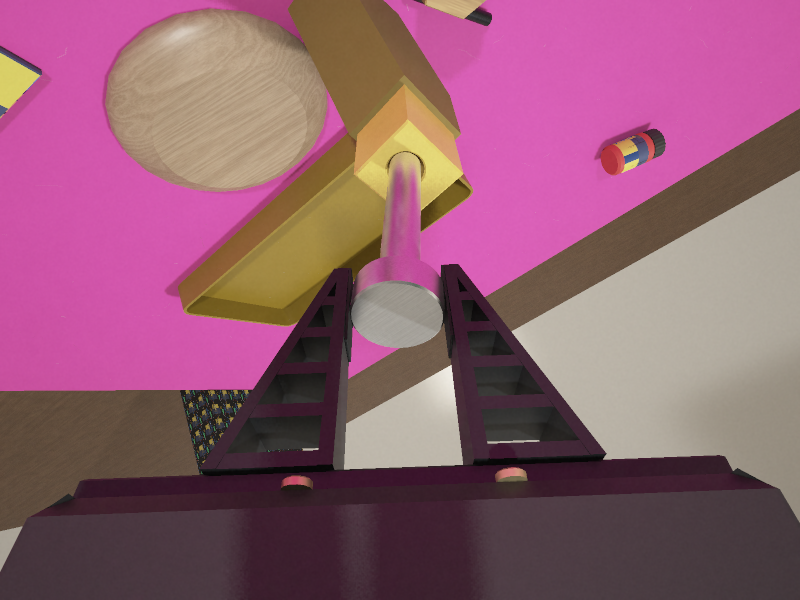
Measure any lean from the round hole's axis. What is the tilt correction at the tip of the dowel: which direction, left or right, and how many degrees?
Left, 4°
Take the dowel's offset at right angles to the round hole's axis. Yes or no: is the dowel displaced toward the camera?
Yes
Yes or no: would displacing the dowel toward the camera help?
No
